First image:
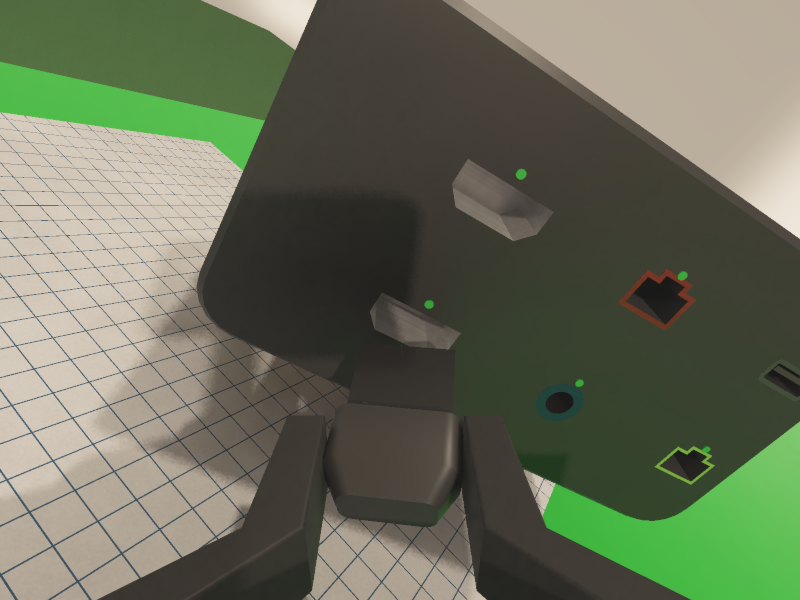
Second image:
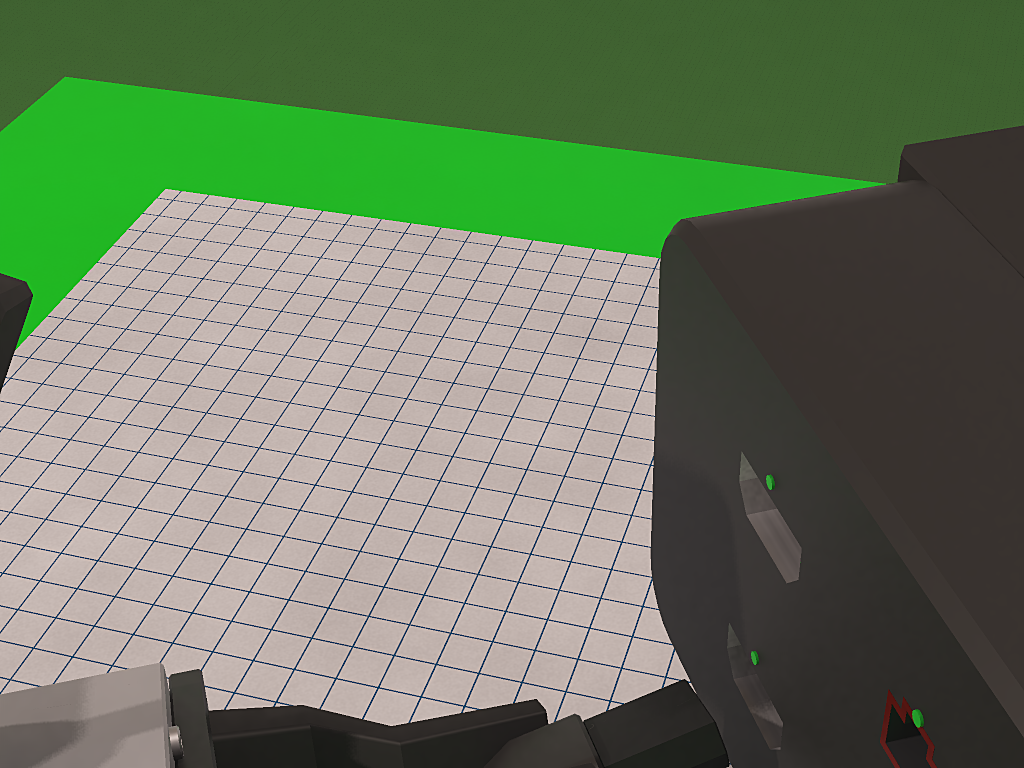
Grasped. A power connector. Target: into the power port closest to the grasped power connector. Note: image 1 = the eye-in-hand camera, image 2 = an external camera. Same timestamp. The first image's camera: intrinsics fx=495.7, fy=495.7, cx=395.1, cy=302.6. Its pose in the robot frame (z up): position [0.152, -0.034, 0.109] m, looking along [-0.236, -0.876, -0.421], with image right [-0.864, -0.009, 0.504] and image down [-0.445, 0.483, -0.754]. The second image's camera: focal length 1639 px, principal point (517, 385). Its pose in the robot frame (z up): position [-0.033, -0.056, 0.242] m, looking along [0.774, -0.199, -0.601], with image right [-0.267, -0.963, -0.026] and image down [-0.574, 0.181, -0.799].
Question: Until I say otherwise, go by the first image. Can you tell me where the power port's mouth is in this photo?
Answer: (411, 328)
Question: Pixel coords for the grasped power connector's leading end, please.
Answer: (408, 358)
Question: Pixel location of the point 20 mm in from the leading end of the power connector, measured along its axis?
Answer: (397, 436)
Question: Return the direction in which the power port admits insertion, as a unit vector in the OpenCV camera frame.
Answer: [0.01, -0.48, 0.88]
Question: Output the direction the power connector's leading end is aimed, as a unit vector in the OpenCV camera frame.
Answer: [0.12, -0.65, 0.75]
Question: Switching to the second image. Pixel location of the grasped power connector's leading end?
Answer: (709, 724)
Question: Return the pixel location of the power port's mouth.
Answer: (753, 692)
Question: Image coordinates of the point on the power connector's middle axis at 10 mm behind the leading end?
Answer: (647, 749)
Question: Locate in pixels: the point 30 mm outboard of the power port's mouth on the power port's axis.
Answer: (559, 737)
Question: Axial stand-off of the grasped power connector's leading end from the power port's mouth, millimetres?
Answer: 7 mm
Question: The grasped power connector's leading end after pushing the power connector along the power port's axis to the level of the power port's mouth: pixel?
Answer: (754, 713)
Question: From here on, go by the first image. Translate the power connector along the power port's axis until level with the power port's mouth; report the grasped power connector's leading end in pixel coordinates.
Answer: (407, 341)
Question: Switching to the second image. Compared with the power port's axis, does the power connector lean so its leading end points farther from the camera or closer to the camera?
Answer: Closer
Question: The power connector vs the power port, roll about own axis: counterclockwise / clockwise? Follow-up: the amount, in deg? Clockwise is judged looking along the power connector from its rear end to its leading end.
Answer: 30° counterclockwise
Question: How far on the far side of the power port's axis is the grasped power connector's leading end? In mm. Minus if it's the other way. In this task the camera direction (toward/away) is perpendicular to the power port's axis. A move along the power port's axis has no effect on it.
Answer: 2
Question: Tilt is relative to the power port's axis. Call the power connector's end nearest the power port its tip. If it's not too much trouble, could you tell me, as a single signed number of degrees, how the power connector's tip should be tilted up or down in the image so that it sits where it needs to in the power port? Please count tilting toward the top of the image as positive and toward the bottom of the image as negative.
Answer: -9°
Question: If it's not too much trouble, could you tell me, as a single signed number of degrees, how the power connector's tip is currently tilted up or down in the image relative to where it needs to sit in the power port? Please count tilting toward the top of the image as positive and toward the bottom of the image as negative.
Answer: +9°
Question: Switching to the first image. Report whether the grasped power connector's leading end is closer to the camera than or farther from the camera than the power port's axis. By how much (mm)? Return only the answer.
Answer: 3 mm farther
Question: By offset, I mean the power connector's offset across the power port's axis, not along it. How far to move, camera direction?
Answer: 3 mm toward the camera.
